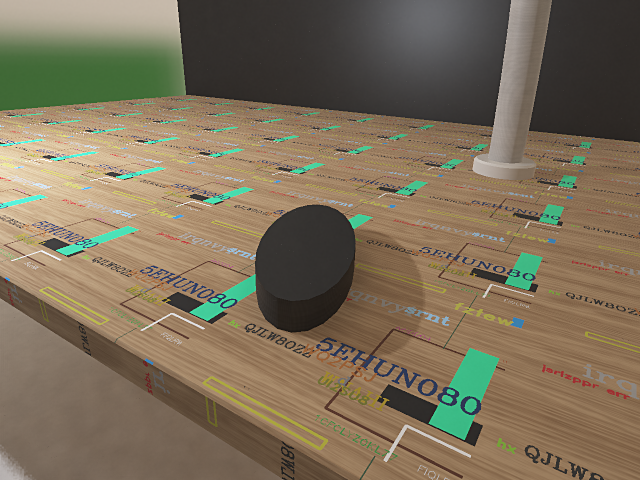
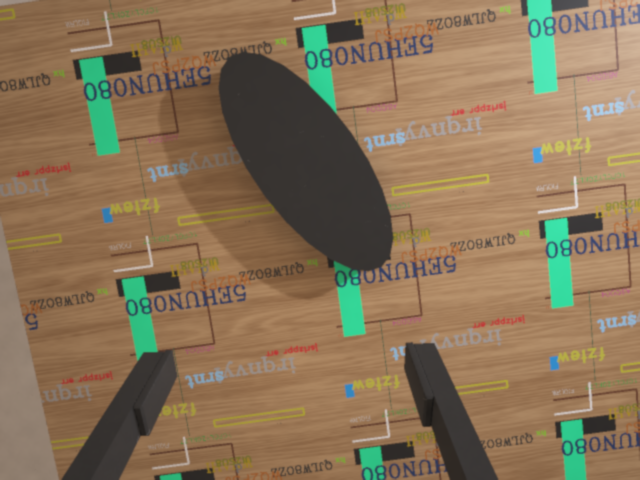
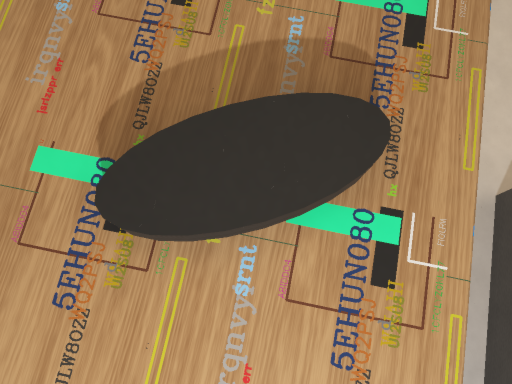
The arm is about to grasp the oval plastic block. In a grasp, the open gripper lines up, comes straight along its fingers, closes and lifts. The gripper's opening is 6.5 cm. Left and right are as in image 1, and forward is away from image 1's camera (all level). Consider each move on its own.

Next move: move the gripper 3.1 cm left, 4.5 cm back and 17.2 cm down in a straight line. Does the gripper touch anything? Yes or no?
No

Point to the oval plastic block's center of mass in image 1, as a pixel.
(307, 254)

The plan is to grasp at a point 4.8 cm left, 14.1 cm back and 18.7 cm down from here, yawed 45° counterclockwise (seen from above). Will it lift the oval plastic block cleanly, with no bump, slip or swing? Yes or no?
No

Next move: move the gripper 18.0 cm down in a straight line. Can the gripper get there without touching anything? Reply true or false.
true
